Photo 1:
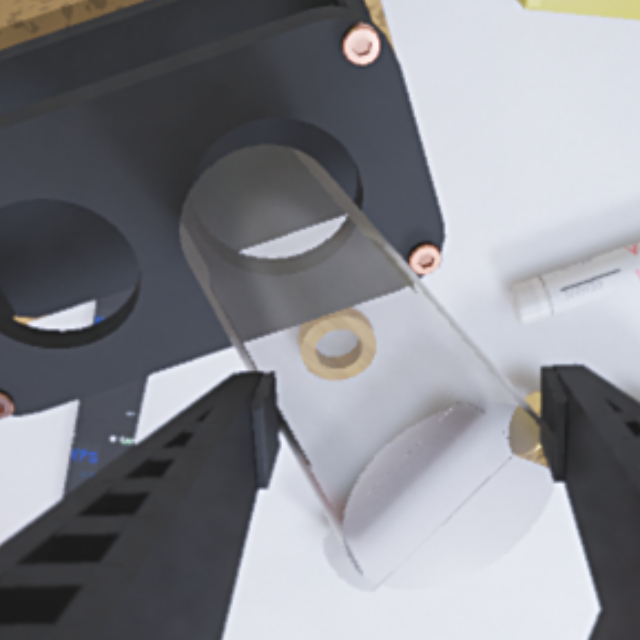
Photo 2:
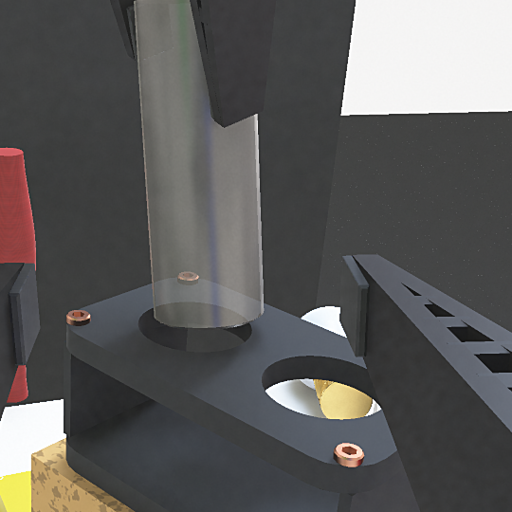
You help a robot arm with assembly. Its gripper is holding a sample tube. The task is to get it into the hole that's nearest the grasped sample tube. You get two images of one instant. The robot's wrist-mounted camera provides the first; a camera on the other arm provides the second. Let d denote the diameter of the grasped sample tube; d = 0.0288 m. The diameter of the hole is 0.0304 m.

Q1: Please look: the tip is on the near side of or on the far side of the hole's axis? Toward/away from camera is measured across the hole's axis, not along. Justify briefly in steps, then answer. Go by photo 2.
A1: Photo 2: tip at (209, 316), hole at (195, 325)
Photo 1: tip at (260, 221), hole at (278, 200)
Let g be the gap along the axis, d the offset away from photo 2's camera, and s the offset to the right in photo 2
s ≈ 3.5 mm
In photo 2 it looks 2.7 mm out along the axis: 0.9 g + 0.44 d = 2.7
In photo 1 it looks -3.8 mm across the axis (right is positive): 0.74 d - 0.67 s = -3.8
Solving: g = 4.0 mm, d = -2.0 mm
Answer: Near side
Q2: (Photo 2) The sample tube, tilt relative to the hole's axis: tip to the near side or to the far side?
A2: Near side
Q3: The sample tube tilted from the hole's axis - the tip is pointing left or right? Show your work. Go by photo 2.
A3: Tip at (209, 316)
50 mm back along its center line: (199, 122)
If it were straight, that would be at (223, 127)
The difference has a component of 24.8 px left
At about 4.1 px/mm, that's 24.8 / 4.1 = 6.0 mm
Its rear end leans asin(6.0 / 50) = 7° that way, so its tip points right
Answer: Right
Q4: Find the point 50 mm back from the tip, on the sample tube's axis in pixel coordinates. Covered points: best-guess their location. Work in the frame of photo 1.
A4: (365, 373)
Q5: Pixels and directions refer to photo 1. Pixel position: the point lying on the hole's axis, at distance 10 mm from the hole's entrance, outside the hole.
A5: (284, 226)
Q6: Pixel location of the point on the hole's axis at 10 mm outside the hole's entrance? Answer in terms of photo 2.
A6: (197, 291)
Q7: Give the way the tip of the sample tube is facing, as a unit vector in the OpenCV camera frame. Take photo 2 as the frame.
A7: [0.05, 0.97, 0.26]
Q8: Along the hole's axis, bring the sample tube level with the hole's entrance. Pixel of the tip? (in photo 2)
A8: (207, 330)
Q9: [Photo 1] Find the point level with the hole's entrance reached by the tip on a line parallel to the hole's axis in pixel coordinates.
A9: (258, 211)
